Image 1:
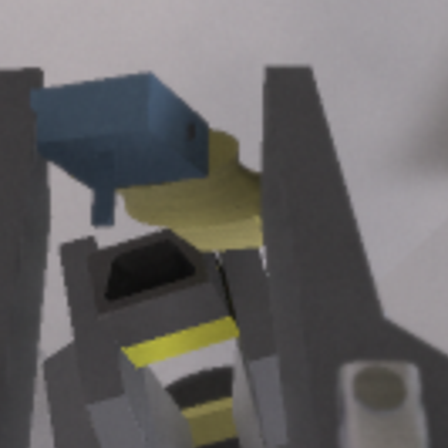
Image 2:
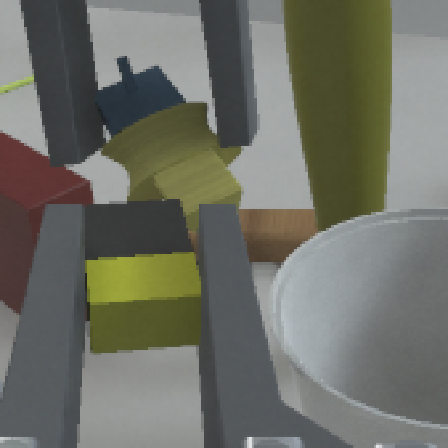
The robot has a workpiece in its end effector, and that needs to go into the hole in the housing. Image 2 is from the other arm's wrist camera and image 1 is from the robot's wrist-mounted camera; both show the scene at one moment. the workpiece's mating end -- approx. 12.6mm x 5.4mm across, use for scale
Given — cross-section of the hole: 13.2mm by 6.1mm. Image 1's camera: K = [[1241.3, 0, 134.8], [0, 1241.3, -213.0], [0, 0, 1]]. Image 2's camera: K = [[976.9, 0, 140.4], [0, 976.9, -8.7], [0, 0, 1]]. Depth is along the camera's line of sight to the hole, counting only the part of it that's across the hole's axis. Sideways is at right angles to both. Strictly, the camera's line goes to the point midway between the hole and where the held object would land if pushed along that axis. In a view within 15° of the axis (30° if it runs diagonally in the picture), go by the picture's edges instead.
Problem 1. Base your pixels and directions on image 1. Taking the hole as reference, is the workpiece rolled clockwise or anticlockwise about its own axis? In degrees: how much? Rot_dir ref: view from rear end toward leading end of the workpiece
Clockwise, 16.2°

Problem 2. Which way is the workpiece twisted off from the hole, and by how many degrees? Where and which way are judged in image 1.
Clockwise, 16.2°

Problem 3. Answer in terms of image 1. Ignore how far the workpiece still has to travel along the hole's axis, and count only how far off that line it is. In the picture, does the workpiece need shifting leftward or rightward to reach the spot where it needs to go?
It needs shifting leftward.

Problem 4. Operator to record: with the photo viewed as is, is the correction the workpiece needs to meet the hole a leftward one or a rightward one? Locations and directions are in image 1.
Leftward
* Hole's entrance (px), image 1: (146, 267)
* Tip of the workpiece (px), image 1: (243, 229)
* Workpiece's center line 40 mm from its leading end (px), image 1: (111, 126)
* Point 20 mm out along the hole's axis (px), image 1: (110, 214)
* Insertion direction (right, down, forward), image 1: [0.24, 0.63, 0.74]
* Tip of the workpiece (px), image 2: (214, 214)
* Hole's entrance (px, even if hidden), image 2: (130, 223)
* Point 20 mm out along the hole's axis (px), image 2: (119, 157)
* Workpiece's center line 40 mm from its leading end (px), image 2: (137, 104)
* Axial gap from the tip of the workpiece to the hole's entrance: 0.0016 m
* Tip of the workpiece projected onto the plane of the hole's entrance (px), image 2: (215, 220)
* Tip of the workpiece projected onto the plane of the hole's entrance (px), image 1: (245, 233)

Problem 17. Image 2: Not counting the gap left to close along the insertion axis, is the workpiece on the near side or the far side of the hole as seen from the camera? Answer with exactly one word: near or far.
far

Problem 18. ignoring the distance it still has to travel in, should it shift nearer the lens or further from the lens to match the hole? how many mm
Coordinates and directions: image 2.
nearer the lens, 3.4 mm
